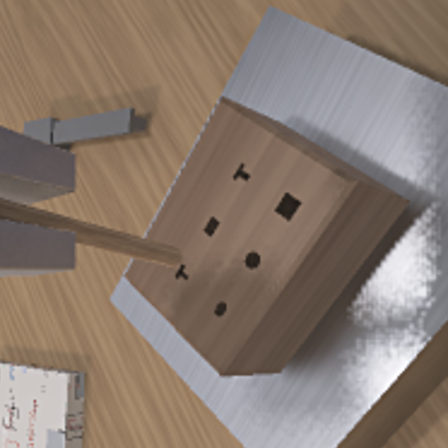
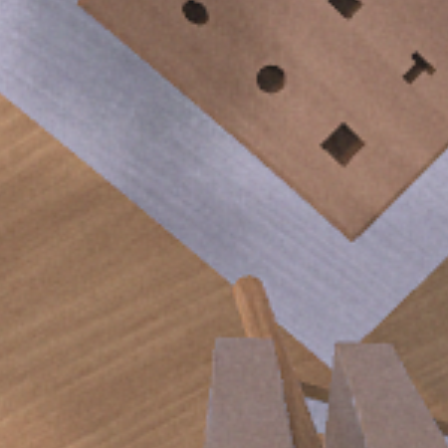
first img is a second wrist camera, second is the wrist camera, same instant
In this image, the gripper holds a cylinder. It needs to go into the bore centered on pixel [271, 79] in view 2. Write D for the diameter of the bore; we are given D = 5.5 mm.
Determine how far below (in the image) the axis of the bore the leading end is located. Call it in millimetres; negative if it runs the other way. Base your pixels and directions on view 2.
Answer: +18.3
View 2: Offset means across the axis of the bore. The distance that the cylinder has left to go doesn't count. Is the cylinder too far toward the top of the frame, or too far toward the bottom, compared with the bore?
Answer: Too far toward the bottom
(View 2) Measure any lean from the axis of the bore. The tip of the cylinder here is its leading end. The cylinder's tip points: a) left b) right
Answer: a
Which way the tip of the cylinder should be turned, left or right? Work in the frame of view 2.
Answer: It should be turned to the right.
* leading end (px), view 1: [180, 258]
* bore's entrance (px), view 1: [252, 260]
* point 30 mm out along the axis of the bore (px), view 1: [191, 250]
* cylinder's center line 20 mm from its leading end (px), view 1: [117, 242]
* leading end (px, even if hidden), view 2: [246, 282]
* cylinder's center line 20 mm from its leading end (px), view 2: [265, 341]
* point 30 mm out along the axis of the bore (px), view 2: [285, 116]
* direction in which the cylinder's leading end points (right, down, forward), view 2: [-0.07, -0.48, 0.88]
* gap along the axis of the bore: 57.1 mm
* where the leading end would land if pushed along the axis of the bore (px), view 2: [228, 173]
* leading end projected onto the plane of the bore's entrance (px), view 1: [309, 277]
